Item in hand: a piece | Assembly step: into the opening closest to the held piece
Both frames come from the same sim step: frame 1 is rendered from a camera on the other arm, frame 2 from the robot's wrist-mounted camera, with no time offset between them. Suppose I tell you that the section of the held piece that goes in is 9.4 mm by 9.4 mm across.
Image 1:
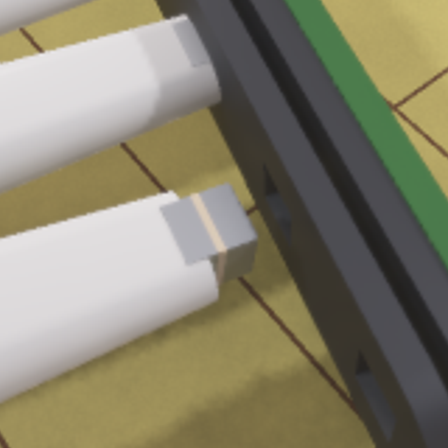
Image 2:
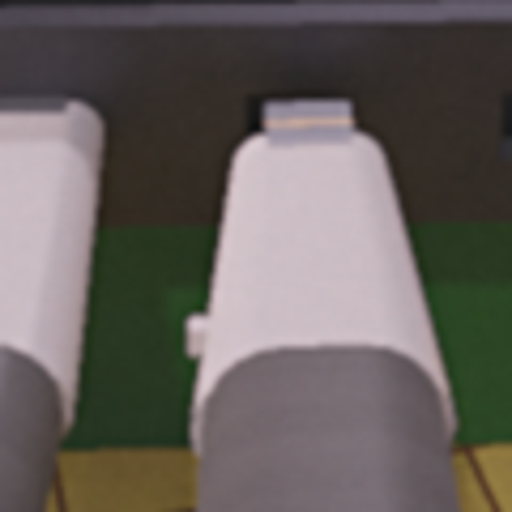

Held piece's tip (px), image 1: (241, 227)
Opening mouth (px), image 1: (277, 206)
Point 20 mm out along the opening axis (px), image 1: (146, 257)
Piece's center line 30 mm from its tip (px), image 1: (27, 306)
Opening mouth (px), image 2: (286, 129)
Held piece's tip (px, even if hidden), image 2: (307, 138)
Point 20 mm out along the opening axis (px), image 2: (281, 234)
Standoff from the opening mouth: 6.6 mm
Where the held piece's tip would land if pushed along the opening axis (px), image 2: (308, 106)
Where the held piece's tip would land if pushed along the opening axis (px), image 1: (284, 210)
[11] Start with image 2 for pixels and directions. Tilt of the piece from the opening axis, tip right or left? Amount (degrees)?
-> Left, 2 degrees
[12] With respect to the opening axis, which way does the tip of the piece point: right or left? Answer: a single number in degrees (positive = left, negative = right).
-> +2
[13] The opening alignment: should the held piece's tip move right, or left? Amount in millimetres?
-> Left, 2.5 mm
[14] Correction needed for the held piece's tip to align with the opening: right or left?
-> Left
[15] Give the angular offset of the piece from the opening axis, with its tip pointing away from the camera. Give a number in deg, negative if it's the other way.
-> +7
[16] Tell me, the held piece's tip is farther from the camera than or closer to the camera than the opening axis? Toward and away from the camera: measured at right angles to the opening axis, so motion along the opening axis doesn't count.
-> Closer
